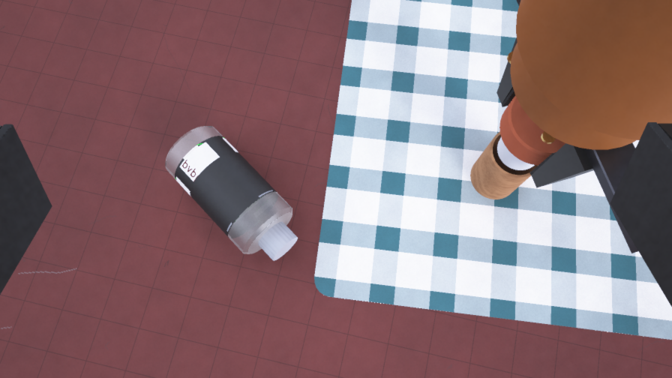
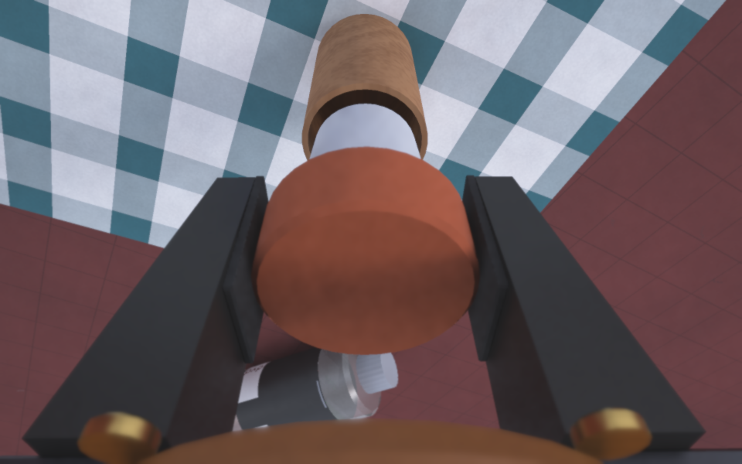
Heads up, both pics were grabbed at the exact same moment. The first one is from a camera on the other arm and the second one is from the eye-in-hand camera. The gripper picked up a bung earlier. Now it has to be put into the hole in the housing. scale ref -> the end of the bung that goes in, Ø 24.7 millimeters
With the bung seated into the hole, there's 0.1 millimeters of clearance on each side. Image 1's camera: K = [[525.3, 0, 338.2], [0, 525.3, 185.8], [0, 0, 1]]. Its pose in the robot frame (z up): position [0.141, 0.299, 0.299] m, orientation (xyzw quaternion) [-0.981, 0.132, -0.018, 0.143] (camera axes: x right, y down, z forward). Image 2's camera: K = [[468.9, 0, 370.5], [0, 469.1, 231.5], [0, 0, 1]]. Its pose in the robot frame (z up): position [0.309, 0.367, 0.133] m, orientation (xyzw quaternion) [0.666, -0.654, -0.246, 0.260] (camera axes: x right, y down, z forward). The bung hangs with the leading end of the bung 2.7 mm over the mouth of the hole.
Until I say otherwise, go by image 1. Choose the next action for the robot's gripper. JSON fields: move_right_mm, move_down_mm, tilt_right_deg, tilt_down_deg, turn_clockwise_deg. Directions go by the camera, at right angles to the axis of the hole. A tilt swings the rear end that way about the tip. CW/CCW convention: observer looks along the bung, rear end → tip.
{"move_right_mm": 0.1, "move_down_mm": -0.1, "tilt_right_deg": 0, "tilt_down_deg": 0, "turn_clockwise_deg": 0}

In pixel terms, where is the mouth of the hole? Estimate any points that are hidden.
(516, 151)

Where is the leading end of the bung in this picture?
(518, 150)

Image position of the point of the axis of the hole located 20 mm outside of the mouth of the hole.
(530, 137)

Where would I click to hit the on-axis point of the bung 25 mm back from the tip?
(535, 131)

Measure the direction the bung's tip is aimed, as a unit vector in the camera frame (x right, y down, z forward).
[0.00, 0.28, 0.96]

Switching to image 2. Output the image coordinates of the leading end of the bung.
(365, 150)

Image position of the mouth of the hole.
(365, 143)

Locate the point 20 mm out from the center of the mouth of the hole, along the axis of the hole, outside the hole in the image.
(365, 199)

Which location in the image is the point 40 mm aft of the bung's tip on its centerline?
(366, 292)

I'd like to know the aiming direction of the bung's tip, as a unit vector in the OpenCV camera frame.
[-0.01, -0.67, 0.74]

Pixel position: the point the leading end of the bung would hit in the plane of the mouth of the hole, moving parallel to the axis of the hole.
(365, 143)

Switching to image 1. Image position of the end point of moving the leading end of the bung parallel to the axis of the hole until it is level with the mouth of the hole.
(516, 152)
